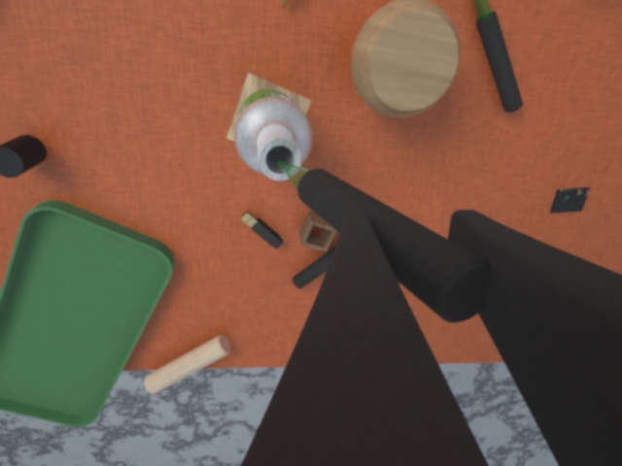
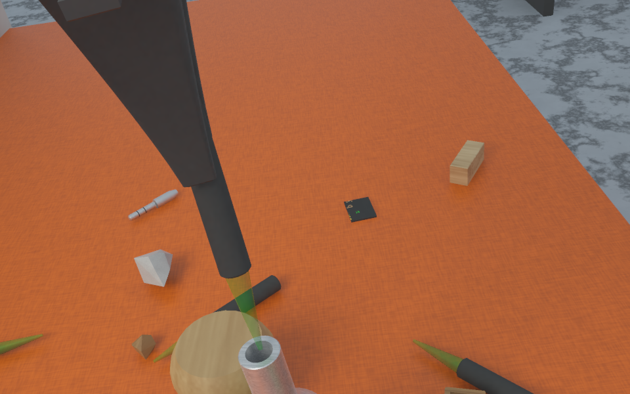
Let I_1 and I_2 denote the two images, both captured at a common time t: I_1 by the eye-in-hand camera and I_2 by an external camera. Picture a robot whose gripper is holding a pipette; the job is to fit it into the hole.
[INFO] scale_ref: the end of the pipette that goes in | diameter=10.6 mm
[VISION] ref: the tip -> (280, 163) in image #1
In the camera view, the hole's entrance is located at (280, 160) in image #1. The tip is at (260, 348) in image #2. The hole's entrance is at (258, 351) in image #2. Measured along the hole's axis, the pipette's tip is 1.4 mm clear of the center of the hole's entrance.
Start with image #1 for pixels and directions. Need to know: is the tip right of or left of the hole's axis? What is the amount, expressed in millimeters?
0.0 mm
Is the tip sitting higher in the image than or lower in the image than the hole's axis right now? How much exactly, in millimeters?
lower, 1.2 mm
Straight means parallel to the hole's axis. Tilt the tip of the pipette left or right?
Right
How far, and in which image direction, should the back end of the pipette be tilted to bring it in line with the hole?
15° to the left
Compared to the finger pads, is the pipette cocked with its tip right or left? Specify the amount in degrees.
left, 23 degrees
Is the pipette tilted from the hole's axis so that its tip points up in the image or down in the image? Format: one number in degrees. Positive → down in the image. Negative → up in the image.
0
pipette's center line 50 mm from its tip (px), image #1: (328, 196)
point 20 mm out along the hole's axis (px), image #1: (283, 171)
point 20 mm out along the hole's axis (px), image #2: (246, 319)
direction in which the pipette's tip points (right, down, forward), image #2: [0.24, 0.92, 0.30]
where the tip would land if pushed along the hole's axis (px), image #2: (261, 350)
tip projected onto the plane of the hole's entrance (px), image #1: (280, 162)
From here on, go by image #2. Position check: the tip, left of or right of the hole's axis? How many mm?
right, 1.1 mm
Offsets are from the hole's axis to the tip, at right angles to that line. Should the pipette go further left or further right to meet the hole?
left
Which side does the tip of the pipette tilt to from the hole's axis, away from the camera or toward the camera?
toward
